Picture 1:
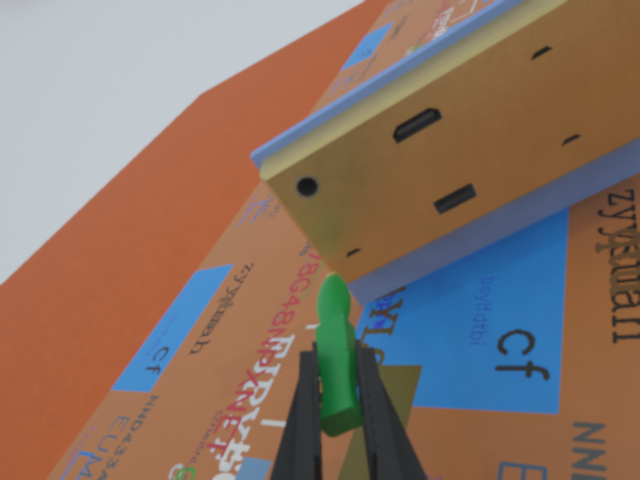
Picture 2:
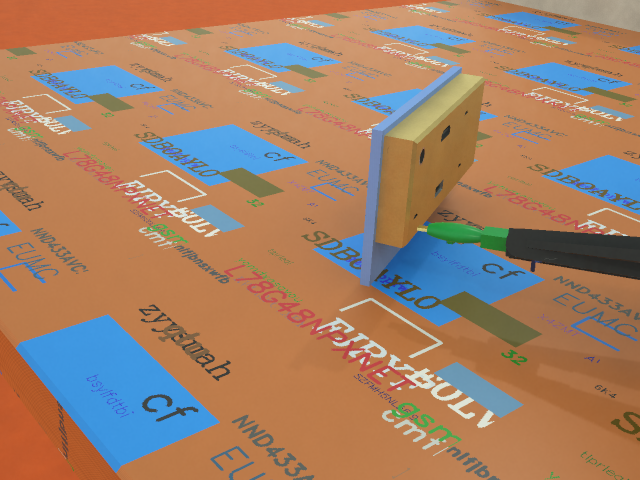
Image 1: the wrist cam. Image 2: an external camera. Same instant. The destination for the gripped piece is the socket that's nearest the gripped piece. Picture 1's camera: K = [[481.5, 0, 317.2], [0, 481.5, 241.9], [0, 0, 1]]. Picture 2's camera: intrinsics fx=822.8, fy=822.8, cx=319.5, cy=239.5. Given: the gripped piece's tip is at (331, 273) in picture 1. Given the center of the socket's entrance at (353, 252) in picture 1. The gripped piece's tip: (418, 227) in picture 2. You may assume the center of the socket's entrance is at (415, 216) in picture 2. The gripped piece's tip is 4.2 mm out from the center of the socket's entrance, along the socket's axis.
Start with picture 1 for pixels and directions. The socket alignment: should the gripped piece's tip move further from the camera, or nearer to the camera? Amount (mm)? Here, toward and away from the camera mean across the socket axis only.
4.3 mm nearer
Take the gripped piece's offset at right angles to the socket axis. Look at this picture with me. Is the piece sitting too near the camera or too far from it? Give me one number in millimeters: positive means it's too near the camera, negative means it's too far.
-4.3 mm
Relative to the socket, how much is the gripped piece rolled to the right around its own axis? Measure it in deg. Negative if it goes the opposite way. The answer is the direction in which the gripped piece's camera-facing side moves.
0
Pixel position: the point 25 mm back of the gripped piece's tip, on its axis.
(334, 321)
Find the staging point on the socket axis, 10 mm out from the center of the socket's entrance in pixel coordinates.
(356, 270)
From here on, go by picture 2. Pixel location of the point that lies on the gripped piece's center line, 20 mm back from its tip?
(464, 234)
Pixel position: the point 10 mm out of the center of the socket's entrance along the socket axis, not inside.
(437, 221)
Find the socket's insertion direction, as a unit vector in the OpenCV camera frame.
[-0.91, -0.22, 0.35]
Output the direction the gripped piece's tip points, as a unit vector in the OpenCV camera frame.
[-0.92, -0.15, 0.36]
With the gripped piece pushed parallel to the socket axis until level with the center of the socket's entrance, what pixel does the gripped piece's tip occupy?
(408, 225)
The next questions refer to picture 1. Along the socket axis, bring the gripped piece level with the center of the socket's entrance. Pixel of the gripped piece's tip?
(330, 265)
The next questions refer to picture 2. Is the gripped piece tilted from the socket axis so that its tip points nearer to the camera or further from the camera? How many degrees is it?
1° further
